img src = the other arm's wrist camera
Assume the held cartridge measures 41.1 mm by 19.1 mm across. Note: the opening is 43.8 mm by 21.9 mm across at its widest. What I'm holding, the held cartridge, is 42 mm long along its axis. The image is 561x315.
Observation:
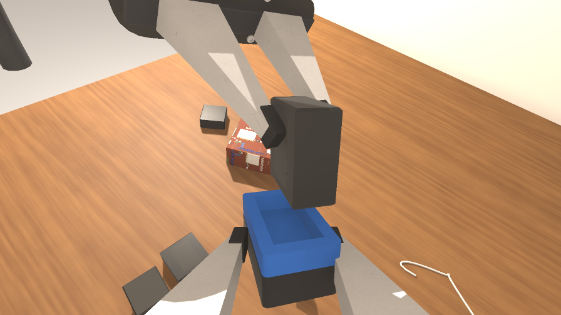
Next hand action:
Move the held cartridge 6.5 mm left and 6.2 mm to the near side. Then push it straight in.
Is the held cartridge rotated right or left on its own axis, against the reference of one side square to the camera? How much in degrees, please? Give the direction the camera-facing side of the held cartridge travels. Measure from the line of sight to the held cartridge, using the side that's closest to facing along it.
right, 19°
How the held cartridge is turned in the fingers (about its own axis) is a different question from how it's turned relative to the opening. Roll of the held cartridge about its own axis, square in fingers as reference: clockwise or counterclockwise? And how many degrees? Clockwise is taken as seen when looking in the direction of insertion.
clockwise, 24°
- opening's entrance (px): (284, 214)
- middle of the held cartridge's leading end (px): (298, 188)
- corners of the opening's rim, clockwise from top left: (254, 196), (292, 192), (324, 236), (273, 244)
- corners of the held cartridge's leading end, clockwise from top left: (273, 175), (302, 173), (331, 205), (294, 209)
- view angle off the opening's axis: 60°
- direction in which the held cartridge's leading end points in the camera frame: [-0.01, 0.95, 0.32]
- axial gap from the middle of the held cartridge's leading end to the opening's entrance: 10.7 mm
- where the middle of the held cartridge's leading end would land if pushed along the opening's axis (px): (298, 208)
